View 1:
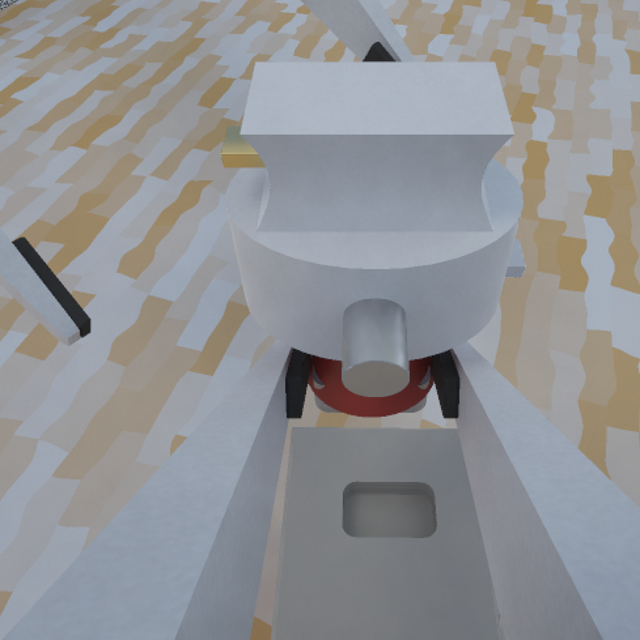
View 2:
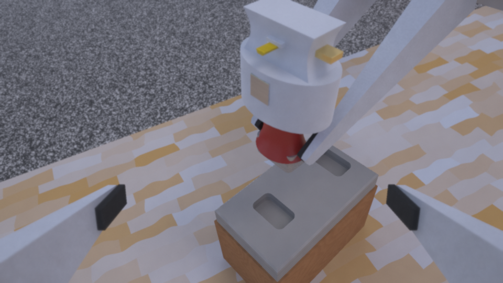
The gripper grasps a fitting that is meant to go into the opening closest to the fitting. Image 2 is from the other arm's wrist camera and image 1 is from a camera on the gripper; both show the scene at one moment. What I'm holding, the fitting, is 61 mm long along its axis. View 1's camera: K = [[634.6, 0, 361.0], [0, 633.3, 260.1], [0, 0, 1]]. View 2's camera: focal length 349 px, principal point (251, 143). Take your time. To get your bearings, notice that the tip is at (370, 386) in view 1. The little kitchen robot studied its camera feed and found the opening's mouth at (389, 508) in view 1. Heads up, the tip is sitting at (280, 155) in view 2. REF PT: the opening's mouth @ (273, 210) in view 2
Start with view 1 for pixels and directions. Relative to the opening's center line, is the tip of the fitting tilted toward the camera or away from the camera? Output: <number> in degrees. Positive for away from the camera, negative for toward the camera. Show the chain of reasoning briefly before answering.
Tip at (370, 386)
50 mm back along its center line: (374, 172)
If it were straight, that would be at (377, 155)
The difference has a component of 15.9 px toward the camera
At about 4.57 px/mm, that's 15.9 / 4.57 = 3.5 mm
Its tail end leans asin(3.5 / 50) = 4° that way, so its tip points away from the camera
Final answer: 4
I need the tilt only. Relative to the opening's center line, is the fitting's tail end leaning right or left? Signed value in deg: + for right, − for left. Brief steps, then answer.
Tip at (370, 386)
50 mm back along its center line: (374, 172)
If it were straight, that would be at (377, 155)
The difference has a component of 1.1 px left
At about 7.94 px/mm, that's 1.1 / 7.94 = 0.1 mm
Its tail end leans asin(0.1 / 50) = 0° that way
Final answer: 0
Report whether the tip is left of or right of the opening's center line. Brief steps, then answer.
Tip at (370, 386), opening at (389, 508)
Gap along the axis ≈ 48.3 mm
Pushed straight in, it lands at (366, 508)
Its miss has a component of 22.2 px left
Scale that way ≈ 4.28 px/mm
Offset = 22.2 / 4.28 = 5.2 mm
Final answer: left
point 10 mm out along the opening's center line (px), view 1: (390, 488)
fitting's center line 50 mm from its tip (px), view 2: (289, 47)
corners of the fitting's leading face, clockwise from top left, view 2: (256, 150), (273, 138), (306, 161), (288, 174)
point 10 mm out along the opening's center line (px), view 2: (273, 199)
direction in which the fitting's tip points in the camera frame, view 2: [0.00, 0.72, 0.70]
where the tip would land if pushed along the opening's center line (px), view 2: (280, 216)
